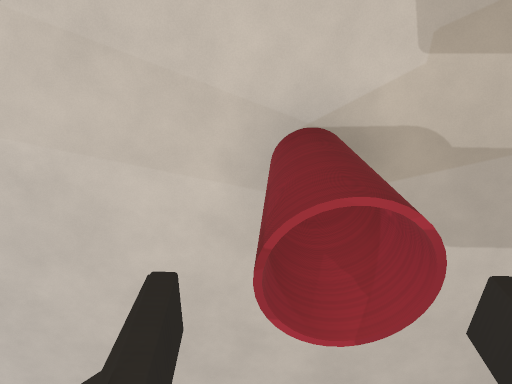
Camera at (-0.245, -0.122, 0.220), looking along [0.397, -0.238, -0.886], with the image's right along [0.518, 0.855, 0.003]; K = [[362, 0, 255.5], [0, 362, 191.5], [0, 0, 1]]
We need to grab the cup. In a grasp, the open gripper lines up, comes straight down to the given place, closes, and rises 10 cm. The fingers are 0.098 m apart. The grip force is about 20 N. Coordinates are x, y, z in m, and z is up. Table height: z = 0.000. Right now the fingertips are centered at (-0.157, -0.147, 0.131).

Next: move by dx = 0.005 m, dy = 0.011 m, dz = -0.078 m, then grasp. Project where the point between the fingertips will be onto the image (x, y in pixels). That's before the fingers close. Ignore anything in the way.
(325, 191)

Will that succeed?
Yes.

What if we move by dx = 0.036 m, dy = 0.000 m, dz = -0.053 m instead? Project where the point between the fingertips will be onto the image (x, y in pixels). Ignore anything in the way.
(341, 271)

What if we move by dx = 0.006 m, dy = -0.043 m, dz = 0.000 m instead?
(230, 359)
